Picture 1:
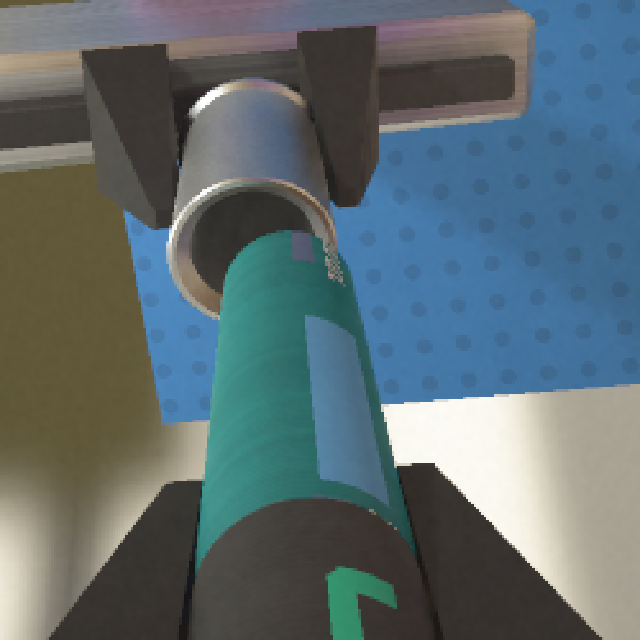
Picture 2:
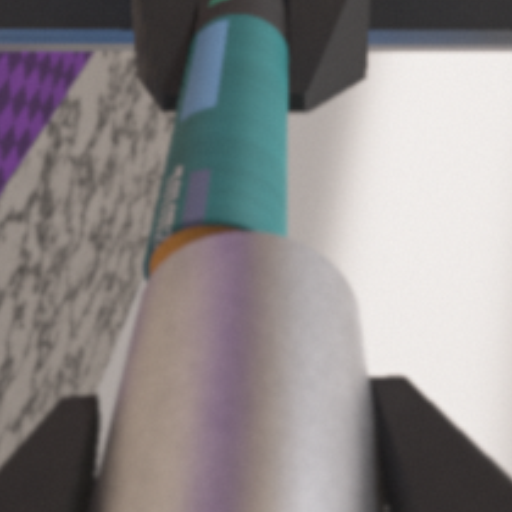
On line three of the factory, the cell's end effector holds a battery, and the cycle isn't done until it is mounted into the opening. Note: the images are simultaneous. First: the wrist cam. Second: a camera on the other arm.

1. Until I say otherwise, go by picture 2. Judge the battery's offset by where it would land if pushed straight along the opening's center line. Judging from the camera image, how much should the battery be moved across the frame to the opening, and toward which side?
4.7 mm toward the right
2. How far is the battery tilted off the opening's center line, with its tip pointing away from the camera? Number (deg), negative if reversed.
7
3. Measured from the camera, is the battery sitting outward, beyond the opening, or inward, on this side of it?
Outward
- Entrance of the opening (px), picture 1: (253, 254)
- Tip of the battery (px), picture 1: (288, 291)
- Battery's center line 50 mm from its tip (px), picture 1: (307, 593)
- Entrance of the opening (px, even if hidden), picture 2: (249, 322)
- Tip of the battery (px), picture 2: (214, 275)
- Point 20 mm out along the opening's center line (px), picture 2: (255, 214)
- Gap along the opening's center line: 8.7 mm
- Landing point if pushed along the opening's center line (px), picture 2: (207, 327)
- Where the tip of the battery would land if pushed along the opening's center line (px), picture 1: (285, 256)
